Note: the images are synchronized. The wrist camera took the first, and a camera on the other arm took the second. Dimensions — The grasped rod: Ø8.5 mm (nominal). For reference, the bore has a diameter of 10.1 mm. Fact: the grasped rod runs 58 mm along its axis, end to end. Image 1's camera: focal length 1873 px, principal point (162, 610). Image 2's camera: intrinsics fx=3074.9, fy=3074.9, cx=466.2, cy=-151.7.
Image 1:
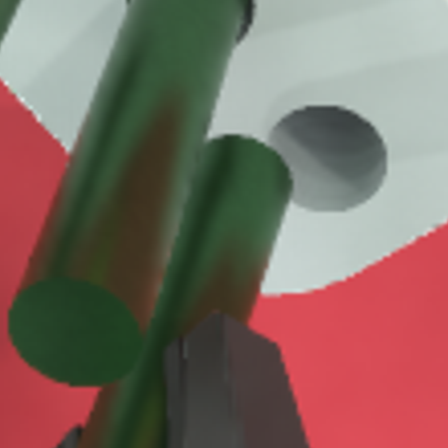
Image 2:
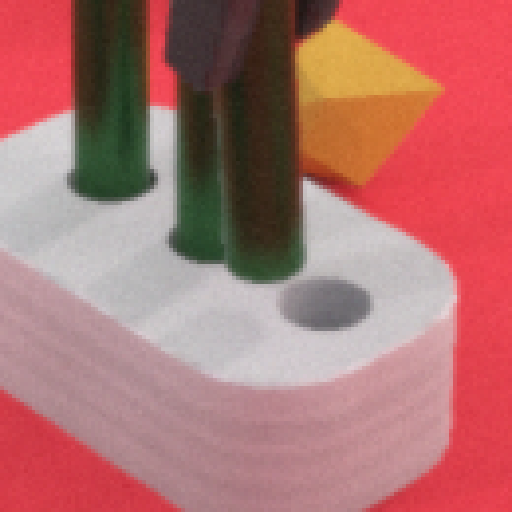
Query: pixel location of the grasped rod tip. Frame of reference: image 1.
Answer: (240, 180)
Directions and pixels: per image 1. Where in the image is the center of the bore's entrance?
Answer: (325, 160)
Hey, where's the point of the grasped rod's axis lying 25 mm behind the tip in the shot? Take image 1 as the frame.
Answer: (163, 390)
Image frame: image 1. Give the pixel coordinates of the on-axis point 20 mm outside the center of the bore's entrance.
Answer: (291, 311)
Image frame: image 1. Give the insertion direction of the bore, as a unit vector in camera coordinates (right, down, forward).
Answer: [0.18, -0.72, 0.67]
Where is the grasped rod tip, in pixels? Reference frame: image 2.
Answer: (265, 259)
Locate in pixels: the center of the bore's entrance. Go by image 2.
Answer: (324, 303)
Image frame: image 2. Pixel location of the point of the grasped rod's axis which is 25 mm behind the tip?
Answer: (254, 53)
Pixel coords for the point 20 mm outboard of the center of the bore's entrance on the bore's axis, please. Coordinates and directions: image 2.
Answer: (328, 137)
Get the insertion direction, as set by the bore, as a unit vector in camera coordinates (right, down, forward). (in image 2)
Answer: [-0.04, 0.91, 0.42]
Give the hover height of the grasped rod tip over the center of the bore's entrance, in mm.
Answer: 5.1 mm
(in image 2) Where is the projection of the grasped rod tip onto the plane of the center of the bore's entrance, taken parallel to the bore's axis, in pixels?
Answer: (265, 301)
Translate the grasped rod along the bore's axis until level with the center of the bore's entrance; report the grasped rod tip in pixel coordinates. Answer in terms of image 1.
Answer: (249, 144)
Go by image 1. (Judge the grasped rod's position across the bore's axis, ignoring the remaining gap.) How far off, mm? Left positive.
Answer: 6.2 mm
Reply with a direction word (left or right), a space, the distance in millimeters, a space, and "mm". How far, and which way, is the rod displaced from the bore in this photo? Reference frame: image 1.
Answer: left 6.2 mm
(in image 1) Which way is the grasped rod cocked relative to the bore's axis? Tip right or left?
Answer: right
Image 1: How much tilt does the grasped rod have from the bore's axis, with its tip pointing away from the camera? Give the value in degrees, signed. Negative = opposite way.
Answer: -3
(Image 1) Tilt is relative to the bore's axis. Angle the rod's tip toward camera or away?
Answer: away
